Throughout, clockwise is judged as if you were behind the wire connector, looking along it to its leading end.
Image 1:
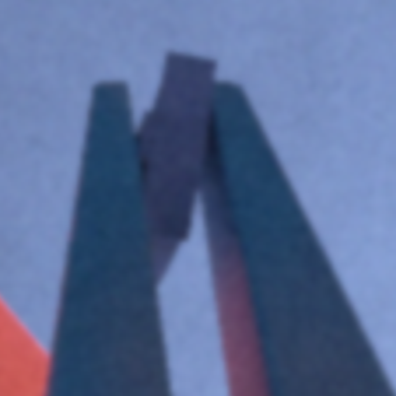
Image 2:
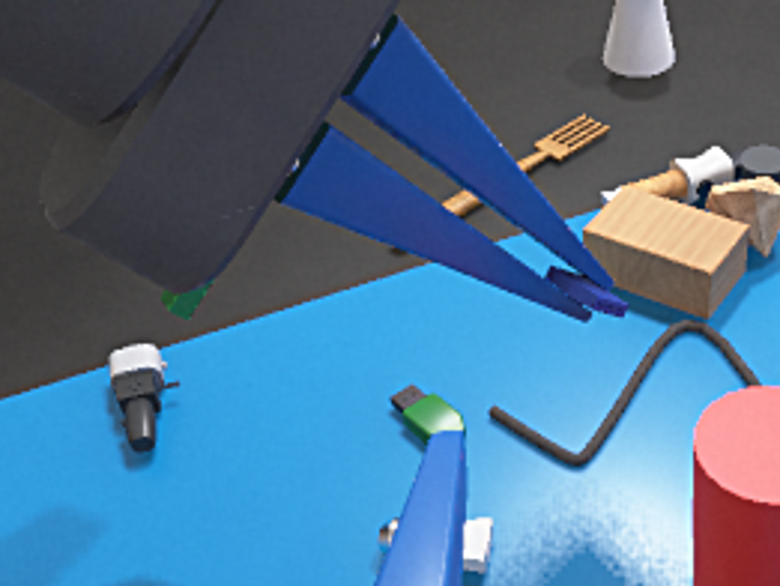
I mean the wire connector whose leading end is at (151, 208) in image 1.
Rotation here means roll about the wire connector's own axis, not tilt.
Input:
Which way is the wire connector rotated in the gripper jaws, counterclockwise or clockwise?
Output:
clockwise
